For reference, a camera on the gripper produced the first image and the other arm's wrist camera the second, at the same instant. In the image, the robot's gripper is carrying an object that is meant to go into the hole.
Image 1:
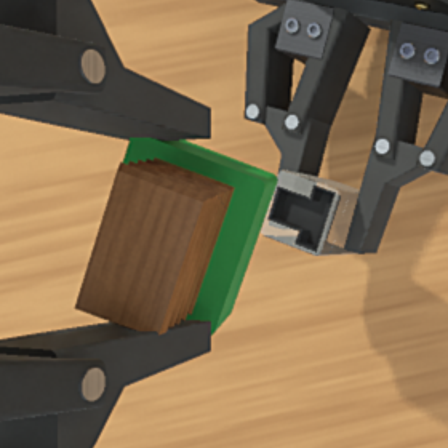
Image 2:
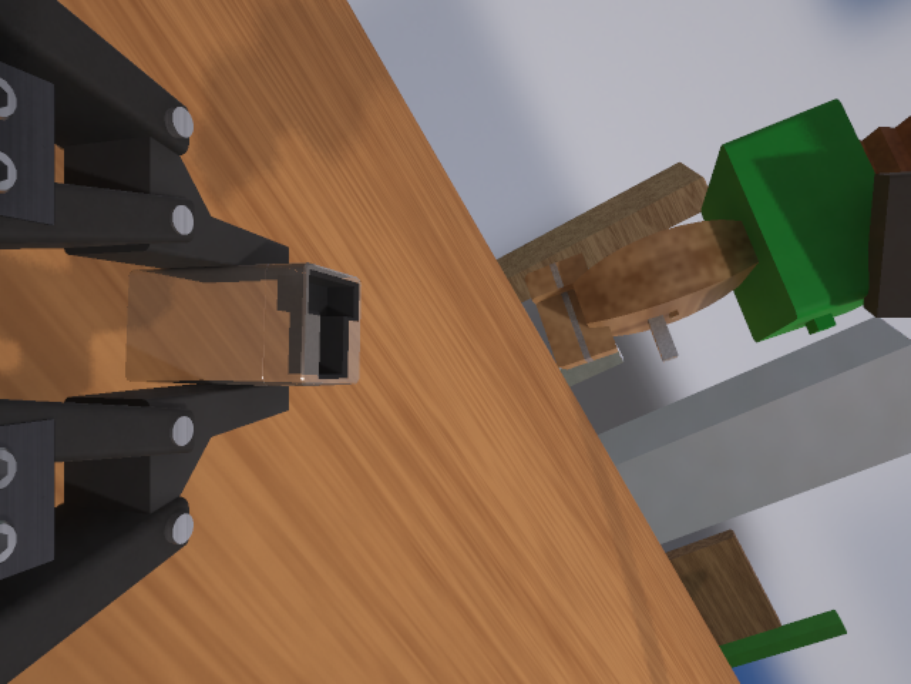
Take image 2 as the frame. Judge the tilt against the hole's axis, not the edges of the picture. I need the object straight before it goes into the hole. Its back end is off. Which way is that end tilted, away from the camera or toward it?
Away from the camera.
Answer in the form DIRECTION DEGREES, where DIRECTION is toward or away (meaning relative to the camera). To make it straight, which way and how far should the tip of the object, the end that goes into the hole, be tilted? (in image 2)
away 5
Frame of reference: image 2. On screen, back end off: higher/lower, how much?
Higher, 20°
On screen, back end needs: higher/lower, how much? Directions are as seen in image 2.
Lower, 20°
